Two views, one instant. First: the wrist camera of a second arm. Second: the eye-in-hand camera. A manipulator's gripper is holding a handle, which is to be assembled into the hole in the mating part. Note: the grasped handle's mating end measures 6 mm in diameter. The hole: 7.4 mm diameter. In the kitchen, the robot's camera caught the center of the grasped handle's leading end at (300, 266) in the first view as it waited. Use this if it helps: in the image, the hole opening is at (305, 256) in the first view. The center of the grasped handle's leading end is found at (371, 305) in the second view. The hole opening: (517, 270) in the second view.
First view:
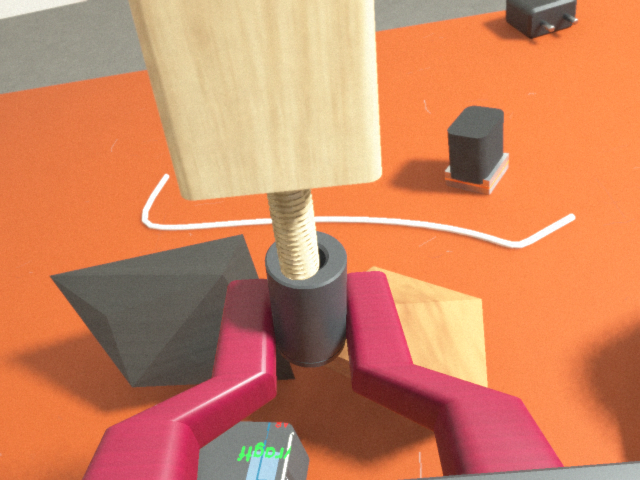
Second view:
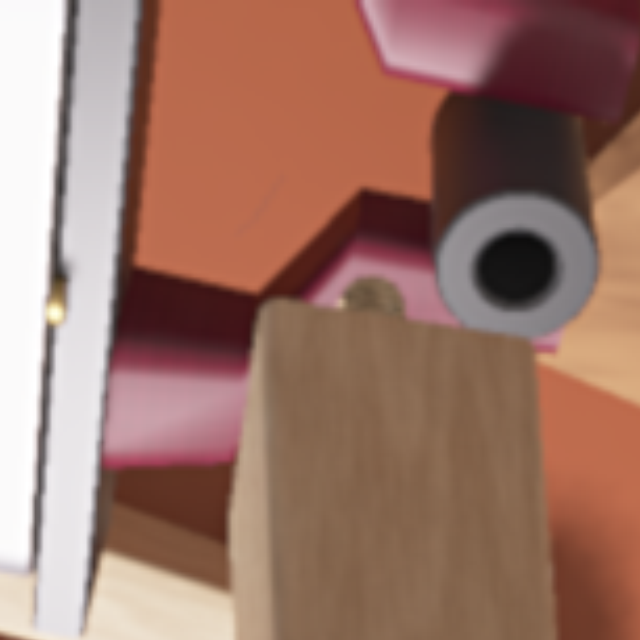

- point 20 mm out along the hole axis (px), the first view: (300, 168)
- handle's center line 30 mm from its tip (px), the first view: (271, 78)
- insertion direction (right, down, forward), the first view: [0.03, 0.72, 0.69]
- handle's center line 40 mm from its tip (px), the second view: (385, 565)
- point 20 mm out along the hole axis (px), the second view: (527, 390)
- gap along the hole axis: 1.19 cm
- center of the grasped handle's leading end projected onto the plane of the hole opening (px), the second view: (371, 236)
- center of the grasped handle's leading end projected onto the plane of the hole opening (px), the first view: (303, 315)
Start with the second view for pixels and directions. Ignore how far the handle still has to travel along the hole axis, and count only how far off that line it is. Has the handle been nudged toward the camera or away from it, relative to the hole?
Toward it
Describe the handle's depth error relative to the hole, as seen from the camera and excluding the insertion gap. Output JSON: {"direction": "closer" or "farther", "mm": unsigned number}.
{"direction": "closer", "mm": 4.1}
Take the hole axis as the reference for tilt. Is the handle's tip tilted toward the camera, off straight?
No.
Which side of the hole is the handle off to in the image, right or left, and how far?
Left, 13.2 mm
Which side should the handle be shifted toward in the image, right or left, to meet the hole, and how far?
Right, 13.2 mm
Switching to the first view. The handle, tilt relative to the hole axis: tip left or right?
right
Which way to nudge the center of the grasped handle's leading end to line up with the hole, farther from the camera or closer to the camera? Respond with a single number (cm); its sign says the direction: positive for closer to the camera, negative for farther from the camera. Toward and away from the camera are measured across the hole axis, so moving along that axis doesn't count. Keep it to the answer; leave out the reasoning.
-1.38
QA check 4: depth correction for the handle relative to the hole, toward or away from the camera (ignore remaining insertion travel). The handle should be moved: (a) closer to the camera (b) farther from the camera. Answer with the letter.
b
